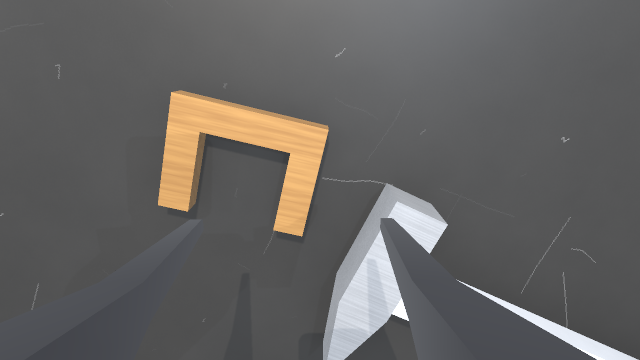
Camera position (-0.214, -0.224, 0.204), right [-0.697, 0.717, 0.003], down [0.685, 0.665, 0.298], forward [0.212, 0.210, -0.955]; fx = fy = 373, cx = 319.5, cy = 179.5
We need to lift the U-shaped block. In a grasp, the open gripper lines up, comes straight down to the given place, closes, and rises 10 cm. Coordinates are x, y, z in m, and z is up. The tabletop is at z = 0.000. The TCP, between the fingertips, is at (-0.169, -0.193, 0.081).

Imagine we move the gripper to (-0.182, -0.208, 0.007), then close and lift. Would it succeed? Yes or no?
No
